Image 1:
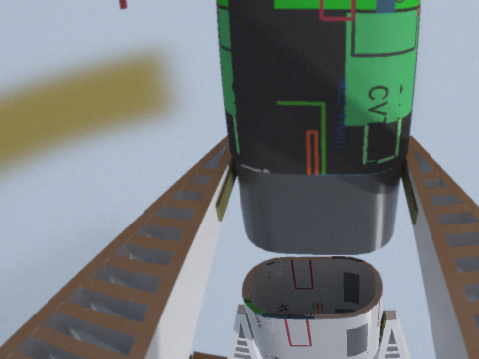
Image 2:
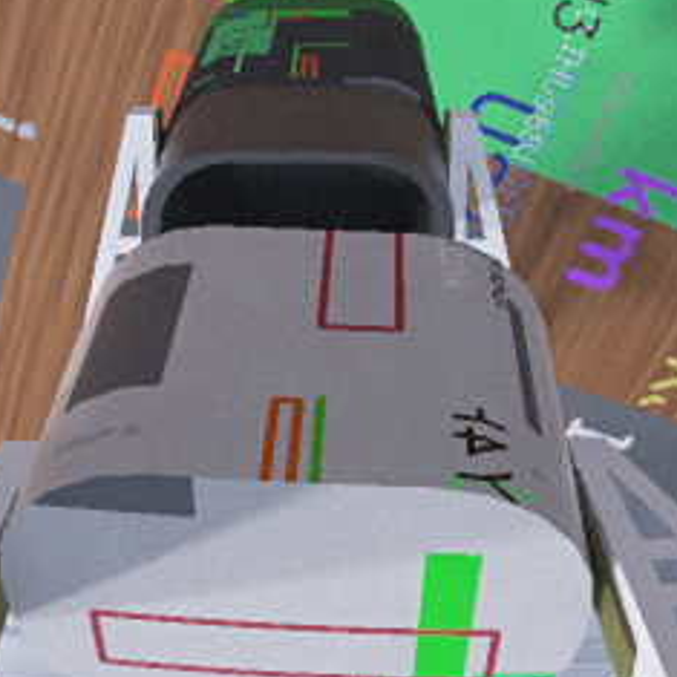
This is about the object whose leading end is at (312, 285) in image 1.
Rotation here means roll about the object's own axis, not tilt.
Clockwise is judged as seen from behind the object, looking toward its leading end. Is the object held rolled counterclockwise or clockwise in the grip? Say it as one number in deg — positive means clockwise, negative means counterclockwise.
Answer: +2

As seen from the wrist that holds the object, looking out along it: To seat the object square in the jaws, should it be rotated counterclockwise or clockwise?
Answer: Counterclockwise

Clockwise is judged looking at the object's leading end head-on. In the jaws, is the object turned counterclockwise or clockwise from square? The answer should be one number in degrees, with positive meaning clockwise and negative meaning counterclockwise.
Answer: -2

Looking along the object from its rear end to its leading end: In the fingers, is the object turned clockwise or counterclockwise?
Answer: Clockwise

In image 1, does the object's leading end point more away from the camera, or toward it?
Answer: Toward
